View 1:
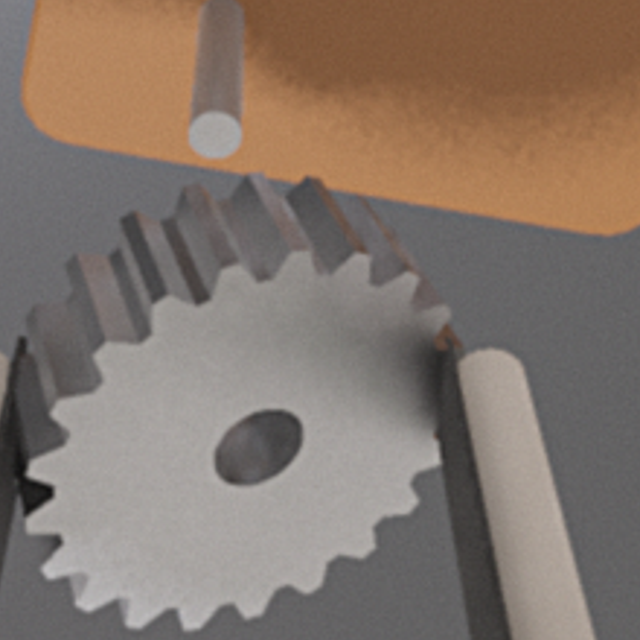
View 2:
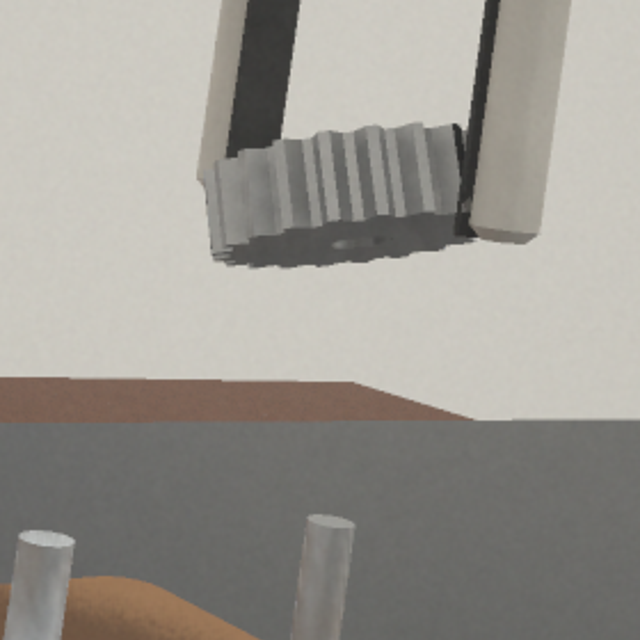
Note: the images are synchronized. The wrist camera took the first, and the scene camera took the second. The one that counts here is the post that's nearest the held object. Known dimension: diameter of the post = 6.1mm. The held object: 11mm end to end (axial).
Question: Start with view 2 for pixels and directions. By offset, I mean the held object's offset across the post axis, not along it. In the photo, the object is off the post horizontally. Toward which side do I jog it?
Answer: The right side

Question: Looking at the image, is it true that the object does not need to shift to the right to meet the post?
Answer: No

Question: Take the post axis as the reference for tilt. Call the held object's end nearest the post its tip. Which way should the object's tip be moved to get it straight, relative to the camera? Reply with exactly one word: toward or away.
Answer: away

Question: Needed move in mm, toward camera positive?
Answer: 1 mm

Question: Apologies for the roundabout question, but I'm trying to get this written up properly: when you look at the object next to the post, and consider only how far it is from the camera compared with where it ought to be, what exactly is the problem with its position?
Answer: It's too far from the camera

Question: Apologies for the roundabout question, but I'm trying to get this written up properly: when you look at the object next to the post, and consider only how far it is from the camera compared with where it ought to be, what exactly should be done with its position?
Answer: Move it closer to the camera

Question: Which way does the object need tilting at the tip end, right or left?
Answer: Left

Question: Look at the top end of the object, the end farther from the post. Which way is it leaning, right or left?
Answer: Left

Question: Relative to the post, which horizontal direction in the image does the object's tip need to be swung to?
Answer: Left
